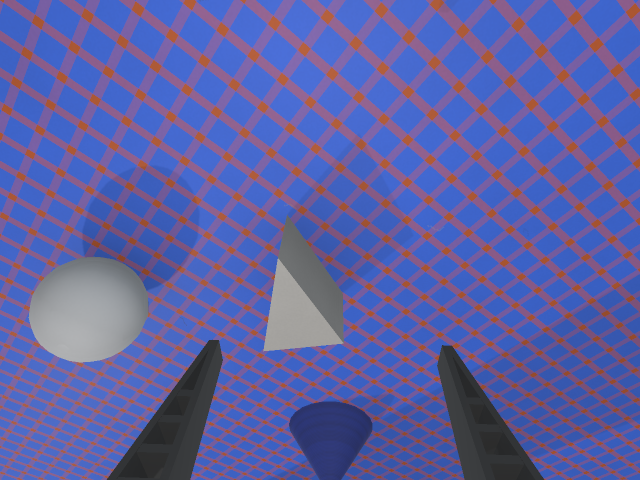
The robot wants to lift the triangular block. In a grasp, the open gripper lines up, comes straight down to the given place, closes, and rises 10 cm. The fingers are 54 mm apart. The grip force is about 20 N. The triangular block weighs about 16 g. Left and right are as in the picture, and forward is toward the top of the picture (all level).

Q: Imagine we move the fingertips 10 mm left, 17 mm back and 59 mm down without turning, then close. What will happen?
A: It's held firmly, and lifts cleanly.

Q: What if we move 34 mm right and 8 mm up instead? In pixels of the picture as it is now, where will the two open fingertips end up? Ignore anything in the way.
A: (359, 381) and (598, 387)

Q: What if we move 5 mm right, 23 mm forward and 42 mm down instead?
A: (259, 193) and (436, 196)
